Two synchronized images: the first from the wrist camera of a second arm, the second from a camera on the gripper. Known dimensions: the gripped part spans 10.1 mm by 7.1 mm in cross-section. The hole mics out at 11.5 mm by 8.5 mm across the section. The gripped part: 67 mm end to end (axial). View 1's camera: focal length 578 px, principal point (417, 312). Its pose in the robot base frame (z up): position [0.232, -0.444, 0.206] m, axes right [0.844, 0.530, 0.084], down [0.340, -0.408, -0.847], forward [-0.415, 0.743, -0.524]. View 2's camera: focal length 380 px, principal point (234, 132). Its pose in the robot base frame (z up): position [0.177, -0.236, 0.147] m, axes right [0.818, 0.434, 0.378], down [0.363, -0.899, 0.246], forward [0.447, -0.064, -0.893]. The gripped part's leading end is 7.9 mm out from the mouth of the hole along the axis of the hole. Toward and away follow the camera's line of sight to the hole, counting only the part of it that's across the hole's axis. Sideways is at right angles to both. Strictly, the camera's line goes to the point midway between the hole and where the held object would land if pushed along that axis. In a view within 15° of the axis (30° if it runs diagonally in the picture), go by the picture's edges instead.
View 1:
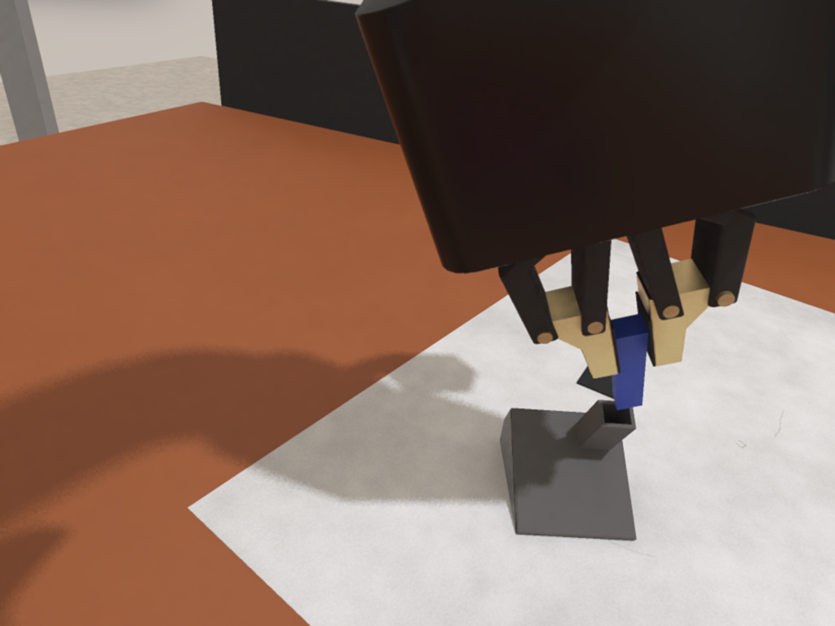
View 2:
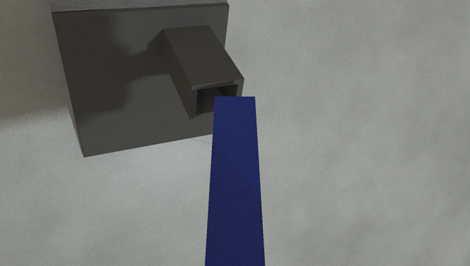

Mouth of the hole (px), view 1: (617, 413)
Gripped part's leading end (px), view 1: (627, 399)
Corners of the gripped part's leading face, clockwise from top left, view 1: (612, 394), (637, 389), (642, 405), (617, 410)
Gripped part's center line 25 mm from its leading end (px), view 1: (627, 376)
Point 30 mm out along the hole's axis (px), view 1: (646, 386)
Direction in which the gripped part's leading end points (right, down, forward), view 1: [0.30, 0.47, 0.83]
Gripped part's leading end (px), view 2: (234, 107)
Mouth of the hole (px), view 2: (216, 99)
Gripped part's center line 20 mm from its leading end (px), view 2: (234, 167)
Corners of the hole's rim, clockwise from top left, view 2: (197, 90), (238, 84), (234, 108), (196, 114)
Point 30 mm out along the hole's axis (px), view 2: (262, 182)
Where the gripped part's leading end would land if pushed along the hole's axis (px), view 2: (224, 89)
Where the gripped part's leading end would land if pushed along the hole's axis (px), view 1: (620, 406)

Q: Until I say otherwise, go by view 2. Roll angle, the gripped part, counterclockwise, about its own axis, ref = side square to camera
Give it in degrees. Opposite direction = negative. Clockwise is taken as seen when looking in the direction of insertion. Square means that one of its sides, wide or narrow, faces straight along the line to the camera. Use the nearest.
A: 0

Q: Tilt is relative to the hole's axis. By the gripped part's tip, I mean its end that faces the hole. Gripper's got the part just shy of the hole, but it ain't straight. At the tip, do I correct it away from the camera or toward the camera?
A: Toward

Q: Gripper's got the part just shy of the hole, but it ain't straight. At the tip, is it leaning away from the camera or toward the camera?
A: Away

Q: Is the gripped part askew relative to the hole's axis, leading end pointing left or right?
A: Right

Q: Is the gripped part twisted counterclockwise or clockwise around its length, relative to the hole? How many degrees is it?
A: 7° counterclockwise
